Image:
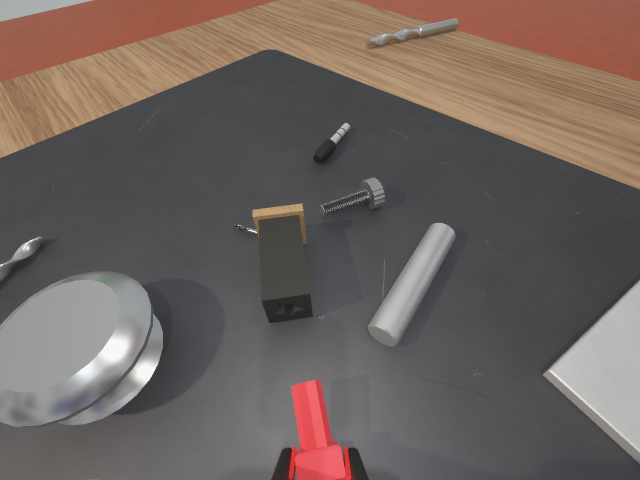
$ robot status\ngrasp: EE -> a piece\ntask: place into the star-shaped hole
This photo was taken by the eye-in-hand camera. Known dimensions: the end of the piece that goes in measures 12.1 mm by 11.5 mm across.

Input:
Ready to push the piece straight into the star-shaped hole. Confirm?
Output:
No. Swing the piece's rear end 4° left and 12° toward the camera, pivoting on its tip. Shift the piece 4.1 mm left and 3.3 mm away from the camera. Then slide it straight in.
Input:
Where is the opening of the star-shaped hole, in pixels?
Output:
(288, 309)
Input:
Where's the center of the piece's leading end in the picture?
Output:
(305, 383)
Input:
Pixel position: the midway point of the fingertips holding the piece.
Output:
(319, 452)
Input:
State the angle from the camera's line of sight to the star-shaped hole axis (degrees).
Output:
62°
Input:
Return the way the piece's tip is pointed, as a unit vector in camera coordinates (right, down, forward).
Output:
[-0.21, -0.87, 0.45]
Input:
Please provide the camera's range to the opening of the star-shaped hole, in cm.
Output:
15.9 cm
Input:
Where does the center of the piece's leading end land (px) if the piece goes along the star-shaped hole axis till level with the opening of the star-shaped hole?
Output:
(297, 304)
